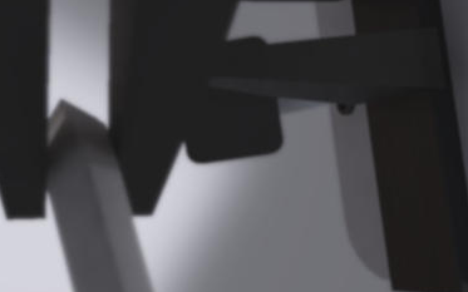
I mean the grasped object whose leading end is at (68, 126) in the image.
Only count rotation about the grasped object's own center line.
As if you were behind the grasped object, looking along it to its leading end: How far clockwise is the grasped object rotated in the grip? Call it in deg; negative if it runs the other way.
+31
